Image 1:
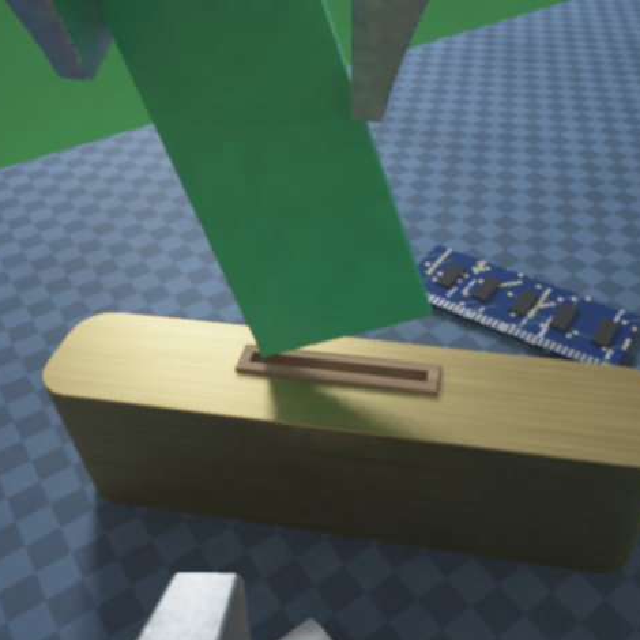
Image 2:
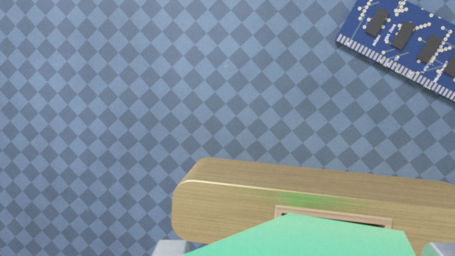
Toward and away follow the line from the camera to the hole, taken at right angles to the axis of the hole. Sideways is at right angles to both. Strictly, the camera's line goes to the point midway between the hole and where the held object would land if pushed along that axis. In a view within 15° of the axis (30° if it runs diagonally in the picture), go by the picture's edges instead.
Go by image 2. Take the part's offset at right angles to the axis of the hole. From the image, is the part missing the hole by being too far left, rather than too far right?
No
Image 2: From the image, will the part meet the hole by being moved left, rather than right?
Yes
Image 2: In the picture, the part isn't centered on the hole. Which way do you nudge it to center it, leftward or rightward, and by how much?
Leftward, 2.8 mm
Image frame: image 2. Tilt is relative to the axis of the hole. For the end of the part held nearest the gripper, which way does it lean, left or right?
left
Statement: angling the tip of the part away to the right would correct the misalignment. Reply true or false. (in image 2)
false
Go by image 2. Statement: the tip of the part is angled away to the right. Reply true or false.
true
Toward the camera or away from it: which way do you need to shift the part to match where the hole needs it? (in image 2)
Away
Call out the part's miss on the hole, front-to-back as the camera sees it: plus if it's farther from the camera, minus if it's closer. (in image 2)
-1.4 mm
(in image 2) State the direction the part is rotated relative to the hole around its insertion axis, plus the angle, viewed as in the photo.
counterclockwise, 3°
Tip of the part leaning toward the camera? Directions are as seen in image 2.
No
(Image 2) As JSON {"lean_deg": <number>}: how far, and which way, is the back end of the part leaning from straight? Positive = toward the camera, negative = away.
{"lean_deg": 24}
